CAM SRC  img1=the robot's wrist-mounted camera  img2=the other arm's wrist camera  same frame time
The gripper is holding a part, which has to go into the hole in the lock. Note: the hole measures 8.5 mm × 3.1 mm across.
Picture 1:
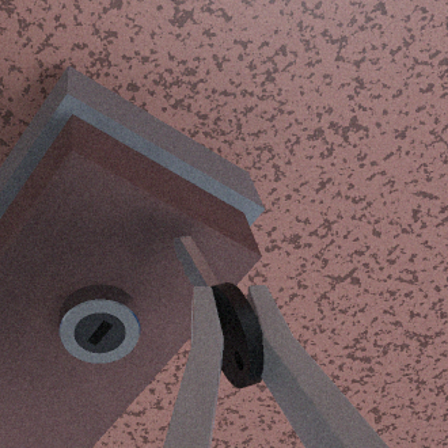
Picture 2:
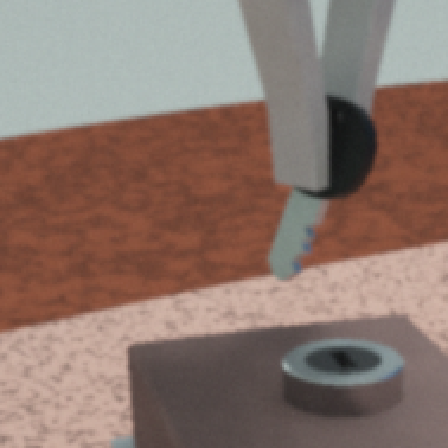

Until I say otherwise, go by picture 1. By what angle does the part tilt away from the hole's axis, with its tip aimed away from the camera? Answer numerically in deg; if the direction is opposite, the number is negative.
-13.5
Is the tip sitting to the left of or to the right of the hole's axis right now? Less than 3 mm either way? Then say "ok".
right
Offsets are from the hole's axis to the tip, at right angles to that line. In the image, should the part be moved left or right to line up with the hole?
Left
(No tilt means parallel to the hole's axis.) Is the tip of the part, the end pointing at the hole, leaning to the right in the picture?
No
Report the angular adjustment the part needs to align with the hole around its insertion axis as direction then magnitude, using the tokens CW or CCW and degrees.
CW 33.8
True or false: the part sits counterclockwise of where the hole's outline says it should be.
True.
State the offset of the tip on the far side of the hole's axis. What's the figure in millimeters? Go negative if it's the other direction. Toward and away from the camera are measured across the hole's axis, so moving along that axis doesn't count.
-30
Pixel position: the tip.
(179, 240)
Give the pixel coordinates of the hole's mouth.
(99, 333)
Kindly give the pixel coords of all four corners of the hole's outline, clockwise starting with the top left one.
(103, 320), (113, 325), (96, 346), (86, 341)
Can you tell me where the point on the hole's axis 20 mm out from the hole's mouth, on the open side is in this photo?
(102, 389)
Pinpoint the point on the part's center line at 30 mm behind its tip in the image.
(235, 338)
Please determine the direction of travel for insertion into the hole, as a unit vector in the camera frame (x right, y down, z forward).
[-0.02, -0.42, 0.91]
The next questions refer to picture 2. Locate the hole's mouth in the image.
(343, 359)
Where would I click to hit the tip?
(281, 279)
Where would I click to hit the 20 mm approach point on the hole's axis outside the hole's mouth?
(343, 255)
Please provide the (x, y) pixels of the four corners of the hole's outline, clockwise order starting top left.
(328, 352), (344, 350), (358, 367), (342, 368)
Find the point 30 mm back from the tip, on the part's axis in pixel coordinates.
(329, 143)
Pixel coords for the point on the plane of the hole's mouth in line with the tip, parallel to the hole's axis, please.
(282, 297)
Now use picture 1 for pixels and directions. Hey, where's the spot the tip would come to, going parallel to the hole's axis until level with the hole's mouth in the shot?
(176, 231)
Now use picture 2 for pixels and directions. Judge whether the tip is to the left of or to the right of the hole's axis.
left
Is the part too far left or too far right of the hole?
left
